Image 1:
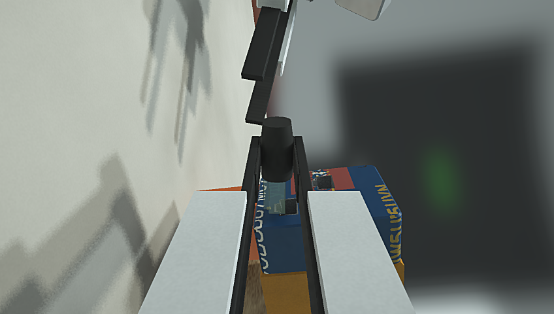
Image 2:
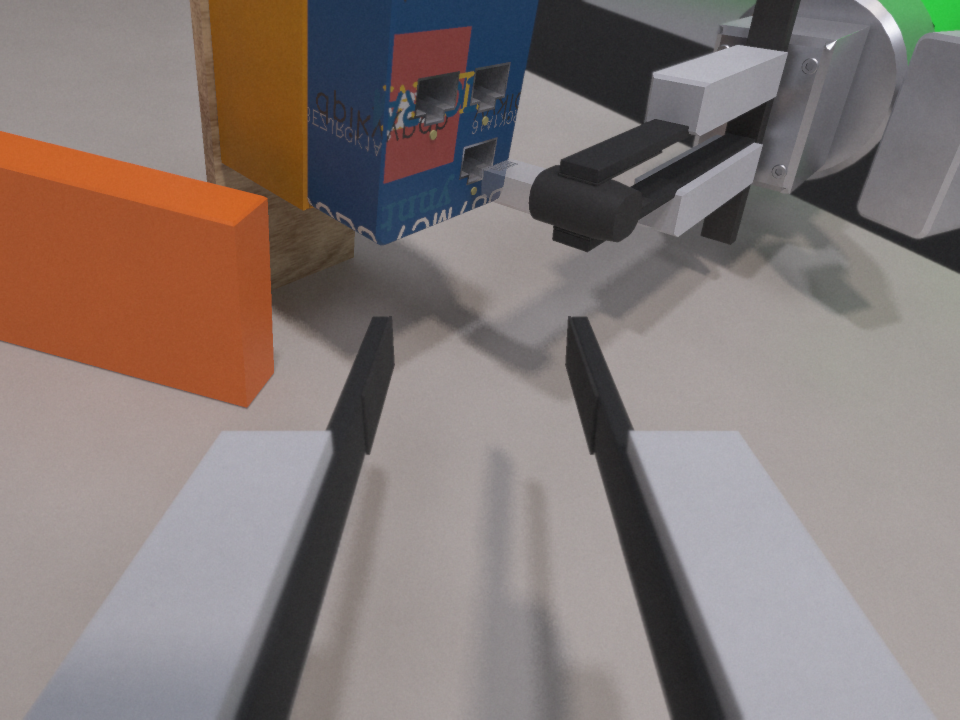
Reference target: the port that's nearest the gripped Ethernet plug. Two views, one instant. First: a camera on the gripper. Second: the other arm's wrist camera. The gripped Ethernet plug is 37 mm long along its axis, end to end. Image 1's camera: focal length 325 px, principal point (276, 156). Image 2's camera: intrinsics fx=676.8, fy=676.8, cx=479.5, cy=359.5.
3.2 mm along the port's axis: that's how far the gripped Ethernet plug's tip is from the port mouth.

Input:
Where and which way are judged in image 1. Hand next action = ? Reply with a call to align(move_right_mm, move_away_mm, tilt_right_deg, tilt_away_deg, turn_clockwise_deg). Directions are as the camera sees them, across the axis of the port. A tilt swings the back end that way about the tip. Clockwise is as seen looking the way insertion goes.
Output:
align(4.8, 3.5, -7, 1, 2)
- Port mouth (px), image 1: (288, 206)
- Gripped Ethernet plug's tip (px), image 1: (277, 206)
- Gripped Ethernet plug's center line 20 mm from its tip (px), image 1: (277, 163)
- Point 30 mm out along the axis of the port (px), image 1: (279, 142)
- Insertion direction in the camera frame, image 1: [0.13, 0.91, 0.40]
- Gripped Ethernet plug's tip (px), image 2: (495, 176)
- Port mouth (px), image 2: (478, 158)
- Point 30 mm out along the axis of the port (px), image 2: (580, 205)
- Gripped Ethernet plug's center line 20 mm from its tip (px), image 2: (563, 197)
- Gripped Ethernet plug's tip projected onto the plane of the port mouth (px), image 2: (485, 172)
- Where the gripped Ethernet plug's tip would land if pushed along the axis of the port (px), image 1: (277, 212)

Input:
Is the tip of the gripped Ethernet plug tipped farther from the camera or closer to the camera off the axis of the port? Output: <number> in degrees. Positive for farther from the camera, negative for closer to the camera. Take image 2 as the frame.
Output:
3.1
